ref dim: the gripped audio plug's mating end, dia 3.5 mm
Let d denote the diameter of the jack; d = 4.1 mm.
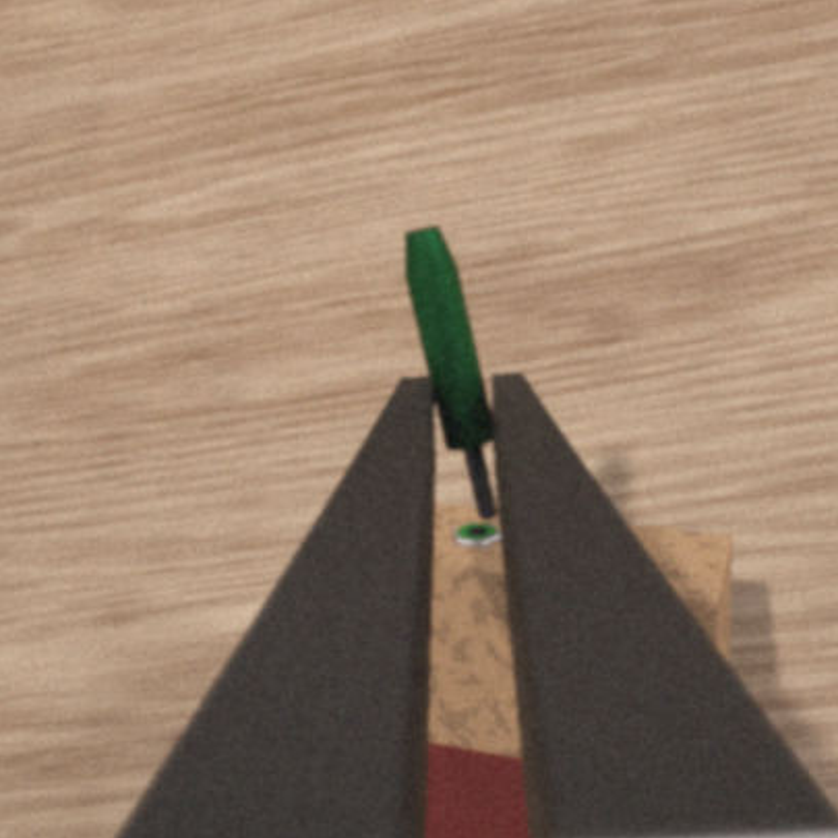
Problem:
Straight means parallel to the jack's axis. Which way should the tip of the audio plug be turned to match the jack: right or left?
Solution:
Left
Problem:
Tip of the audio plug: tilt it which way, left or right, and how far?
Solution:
11° to the left
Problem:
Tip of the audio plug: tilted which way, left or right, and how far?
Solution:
11° to the right
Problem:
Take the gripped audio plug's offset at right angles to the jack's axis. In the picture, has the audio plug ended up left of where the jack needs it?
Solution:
No
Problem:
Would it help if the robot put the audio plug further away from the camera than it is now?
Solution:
Yes
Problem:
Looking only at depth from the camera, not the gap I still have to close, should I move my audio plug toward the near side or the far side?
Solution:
Toward the far side.
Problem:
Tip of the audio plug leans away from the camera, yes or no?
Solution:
No
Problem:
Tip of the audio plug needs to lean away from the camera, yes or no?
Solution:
Yes
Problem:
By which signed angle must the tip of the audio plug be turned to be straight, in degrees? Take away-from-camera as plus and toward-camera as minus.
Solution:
+2°
